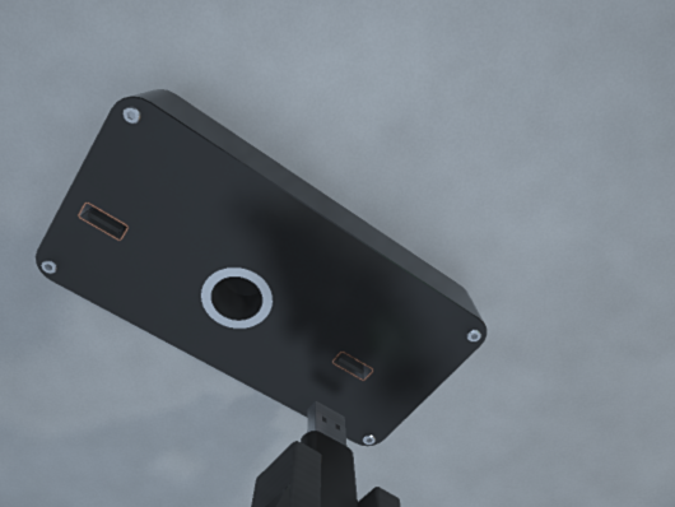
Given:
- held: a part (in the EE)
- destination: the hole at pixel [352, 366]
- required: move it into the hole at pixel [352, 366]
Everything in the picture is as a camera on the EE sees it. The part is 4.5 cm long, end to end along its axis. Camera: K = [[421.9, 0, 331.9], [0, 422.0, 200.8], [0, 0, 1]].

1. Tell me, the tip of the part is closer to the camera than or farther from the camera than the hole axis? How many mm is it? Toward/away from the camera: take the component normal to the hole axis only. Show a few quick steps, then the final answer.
Leading end at (326, 412), hole at (352, 366)
Gap along the axis ≈ 6.2 mm
Pushed straight in, it lands at (326, 397)
Its miss has a component of 31.0 px farther from the camera
Scale that way ≈ 2.37 px/mm
Offset = 31.0 / 2.37 = 13.1 mm
Final answer: Farther, 13.1 mm
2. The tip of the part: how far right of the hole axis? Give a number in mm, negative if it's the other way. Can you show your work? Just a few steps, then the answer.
Leading end at (326, 412), hole at (352, 366)
Gap along the axis ≈ 6.2 mm
Pushed straight in, it lands at (326, 397)
Its miss has a component of 27.0 px left
Scale that way ≈ 3.01 px/mm
Offset = 27.0 / 3.01 = 9.0 mm
Final answer: -9.0
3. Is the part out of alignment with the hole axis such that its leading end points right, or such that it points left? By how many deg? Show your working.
Leading end at (326, 412)
20 mm back along its center line: (327, 471)
If it were straight, that would be at (325, 471)
The difference has a component of 2.6 px right
At about 3.57 px/mm, that's 2.6 / 3.57 = 0.7 mm
Its rear end leans asin(0.7 / 20) = 2° that way, so its leading end points left
Final answer: Left, 2 deg
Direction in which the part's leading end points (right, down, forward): [-0.04, -0.36, 0.93]
